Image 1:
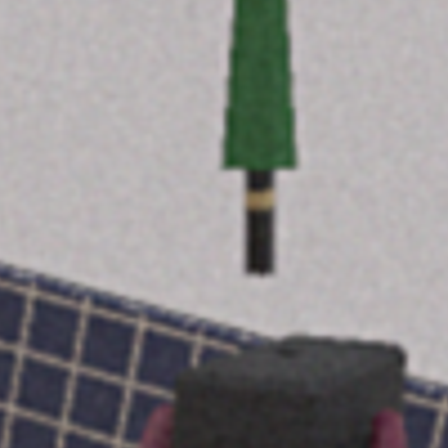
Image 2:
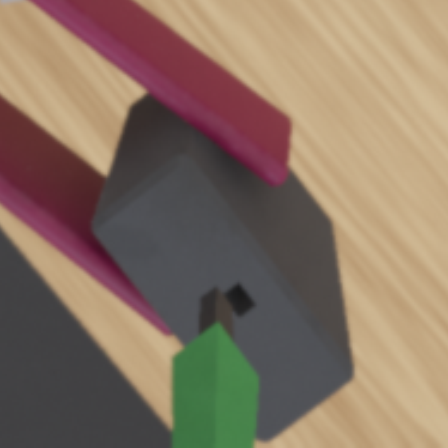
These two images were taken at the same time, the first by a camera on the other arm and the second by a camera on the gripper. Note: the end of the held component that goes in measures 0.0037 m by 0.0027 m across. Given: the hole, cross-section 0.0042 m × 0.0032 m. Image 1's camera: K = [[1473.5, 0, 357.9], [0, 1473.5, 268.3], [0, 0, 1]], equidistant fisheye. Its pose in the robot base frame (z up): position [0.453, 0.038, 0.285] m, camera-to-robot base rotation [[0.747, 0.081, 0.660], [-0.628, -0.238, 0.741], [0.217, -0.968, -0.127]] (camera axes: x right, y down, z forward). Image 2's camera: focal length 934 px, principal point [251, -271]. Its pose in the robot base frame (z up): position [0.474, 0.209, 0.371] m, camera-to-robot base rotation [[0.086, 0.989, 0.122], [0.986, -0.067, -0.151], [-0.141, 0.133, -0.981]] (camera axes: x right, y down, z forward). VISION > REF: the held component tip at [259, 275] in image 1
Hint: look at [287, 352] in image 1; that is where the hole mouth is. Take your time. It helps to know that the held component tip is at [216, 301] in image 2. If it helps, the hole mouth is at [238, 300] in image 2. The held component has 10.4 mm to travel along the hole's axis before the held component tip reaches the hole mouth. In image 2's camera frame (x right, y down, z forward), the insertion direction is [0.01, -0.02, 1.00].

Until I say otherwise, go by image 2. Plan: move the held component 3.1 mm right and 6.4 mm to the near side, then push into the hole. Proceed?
No. That move goes the wrong way. Tilt the held component's tail end 2 degrees to the far side, pivoting on its tip. Shift the held component 3.1 mm right and 6.4 mm to the far side. Then slide it straight in.
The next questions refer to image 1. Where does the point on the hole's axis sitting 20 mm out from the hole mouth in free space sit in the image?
[294, 197]
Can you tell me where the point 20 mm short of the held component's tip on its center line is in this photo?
[260, 113]
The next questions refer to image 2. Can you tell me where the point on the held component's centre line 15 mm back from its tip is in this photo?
[214, 378]
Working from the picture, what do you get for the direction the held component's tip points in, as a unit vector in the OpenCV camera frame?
[-0.02, 0.01, 1.00]
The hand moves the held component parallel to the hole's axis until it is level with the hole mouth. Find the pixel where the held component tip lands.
[219, 256]
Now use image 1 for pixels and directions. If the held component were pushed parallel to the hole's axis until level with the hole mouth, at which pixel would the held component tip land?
[256, 358]
